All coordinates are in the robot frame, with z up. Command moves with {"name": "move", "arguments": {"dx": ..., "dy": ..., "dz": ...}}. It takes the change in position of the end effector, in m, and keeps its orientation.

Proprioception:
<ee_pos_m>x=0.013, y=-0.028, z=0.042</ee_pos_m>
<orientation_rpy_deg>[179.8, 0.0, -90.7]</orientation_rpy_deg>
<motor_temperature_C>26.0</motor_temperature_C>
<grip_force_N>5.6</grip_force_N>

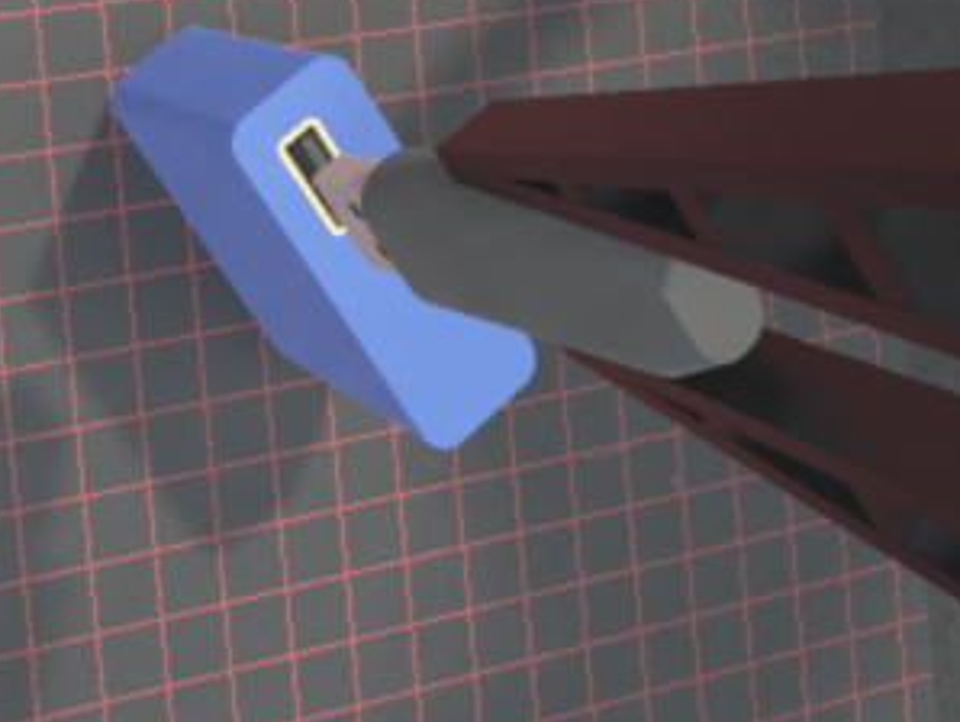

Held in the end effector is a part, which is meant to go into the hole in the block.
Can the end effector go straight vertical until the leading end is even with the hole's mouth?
{"name": "move", "arguments": {"dx": 0.000, "dy": 0.000, "dz": -0.017}}
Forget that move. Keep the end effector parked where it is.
{"name": "move", "arguments": {"dx": 0.000, "dy": 0.000, "dz": 0.000}}
